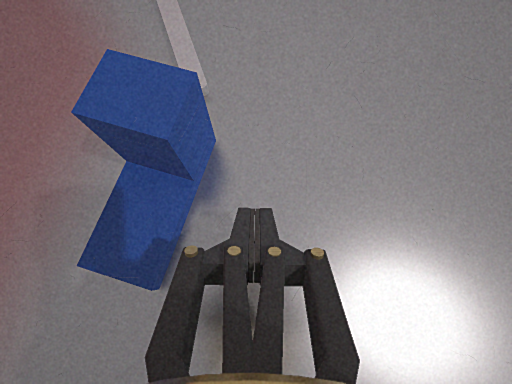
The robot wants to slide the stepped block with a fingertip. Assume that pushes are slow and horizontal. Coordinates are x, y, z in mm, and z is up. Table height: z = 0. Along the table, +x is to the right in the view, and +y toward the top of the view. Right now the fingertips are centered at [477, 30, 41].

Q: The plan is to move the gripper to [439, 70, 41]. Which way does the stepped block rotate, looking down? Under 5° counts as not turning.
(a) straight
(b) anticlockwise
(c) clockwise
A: b

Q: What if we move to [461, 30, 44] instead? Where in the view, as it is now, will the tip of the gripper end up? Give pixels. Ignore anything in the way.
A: [219, 215]

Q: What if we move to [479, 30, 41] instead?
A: [258, 217]

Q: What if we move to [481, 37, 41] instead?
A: [262, 201]

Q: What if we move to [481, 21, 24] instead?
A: [261, 240]
